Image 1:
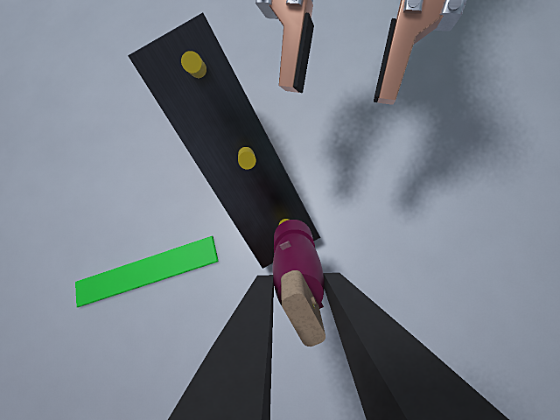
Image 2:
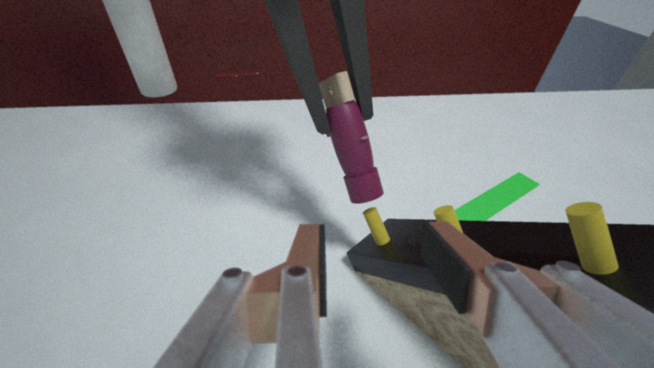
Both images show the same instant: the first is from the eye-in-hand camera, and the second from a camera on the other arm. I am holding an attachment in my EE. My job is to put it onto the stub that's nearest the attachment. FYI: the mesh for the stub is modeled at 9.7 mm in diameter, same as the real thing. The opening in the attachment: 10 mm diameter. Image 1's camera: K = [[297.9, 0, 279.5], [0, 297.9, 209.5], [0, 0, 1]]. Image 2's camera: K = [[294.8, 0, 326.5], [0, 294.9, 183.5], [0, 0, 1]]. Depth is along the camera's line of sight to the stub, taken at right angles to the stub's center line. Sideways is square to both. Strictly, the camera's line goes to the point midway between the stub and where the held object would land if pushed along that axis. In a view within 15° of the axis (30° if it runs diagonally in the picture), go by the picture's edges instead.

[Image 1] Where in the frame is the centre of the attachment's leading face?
[292, 237]
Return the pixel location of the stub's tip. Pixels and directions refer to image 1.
[291, 239]
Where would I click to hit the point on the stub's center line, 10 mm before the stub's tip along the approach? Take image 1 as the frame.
[294, 246]
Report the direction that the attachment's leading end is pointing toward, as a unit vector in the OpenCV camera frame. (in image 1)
[-0.01, -0.29, 0.96]
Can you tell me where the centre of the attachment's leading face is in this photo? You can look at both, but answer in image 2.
[367, 197]
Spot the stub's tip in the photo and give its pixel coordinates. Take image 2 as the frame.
[369, 210]
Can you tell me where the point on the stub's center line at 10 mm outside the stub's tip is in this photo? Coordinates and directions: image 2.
[363, 196]
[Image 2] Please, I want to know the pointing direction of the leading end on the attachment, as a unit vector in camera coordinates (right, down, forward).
[0.30, 0.93, 0.20]
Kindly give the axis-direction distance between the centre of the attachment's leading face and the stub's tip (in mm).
10.4 mm
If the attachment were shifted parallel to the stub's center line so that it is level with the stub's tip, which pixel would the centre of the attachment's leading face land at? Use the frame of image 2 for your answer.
[373, 211]
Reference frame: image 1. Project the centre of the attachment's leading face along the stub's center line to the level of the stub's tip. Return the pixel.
[289, 230]
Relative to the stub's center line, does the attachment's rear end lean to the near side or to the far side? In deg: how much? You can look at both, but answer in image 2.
0 deg
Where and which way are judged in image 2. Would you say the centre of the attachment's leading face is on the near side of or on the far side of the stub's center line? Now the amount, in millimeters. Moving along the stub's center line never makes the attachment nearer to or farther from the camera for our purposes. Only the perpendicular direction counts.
near side, 5.6 mm
